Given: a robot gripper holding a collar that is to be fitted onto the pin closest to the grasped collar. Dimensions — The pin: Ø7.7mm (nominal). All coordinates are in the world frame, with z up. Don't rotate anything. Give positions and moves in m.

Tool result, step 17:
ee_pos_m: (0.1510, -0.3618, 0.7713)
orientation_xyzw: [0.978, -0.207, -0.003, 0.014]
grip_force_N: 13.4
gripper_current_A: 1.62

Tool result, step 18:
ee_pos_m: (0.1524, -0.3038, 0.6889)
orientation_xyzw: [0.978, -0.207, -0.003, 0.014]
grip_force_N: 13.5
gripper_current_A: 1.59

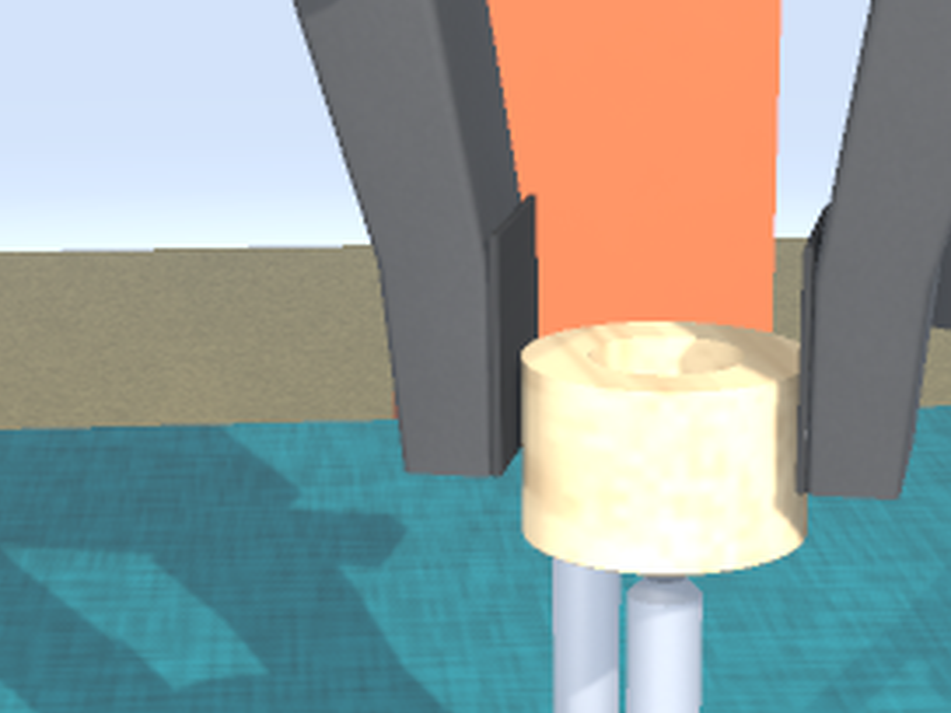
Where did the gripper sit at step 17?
(0.1510, -0.3618, 0.7713)
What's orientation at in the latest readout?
[0.978, -0.207, -0.003, 0.014]
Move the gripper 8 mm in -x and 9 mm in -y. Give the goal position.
(0.1444, -0.3128, 0.6889)
